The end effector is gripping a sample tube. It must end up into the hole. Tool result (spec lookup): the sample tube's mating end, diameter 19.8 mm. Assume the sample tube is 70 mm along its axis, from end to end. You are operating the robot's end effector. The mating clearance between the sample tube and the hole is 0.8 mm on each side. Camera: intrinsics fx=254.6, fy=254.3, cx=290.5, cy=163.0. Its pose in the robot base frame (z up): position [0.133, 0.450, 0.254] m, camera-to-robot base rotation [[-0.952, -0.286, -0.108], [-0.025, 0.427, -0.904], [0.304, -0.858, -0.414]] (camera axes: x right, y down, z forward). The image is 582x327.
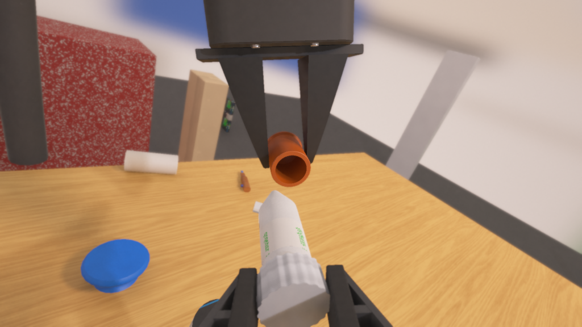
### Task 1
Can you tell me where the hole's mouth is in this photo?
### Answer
(291, 169)
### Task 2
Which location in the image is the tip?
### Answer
(274, 193)
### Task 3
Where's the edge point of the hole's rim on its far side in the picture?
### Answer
(294, 182)
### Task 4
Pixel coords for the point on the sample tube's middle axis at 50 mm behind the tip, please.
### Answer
(286, 262)
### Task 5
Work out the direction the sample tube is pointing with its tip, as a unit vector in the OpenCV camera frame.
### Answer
[-0.15, -0.44, 0.89]
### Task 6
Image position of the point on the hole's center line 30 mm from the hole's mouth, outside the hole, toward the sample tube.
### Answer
(300, 194)
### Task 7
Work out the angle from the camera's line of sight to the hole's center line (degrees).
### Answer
29°
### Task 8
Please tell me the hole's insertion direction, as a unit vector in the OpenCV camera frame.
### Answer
[-0.18, -0.43, 0.88]
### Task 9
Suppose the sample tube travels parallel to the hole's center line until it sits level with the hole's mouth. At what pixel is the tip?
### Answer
(269, 173)
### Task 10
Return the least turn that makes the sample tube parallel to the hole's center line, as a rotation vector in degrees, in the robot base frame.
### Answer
[1, 0, 1]
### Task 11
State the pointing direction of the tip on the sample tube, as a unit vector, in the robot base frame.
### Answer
[0.17, -0.98, -0.04]
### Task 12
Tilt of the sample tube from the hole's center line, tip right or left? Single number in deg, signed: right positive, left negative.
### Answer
+1
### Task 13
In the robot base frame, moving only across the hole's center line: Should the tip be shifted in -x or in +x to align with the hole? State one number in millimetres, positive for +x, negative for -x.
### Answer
-13.1
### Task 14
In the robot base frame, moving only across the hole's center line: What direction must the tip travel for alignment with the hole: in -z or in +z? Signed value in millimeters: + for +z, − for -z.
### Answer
+5.3
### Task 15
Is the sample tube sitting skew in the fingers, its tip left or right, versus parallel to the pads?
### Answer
left
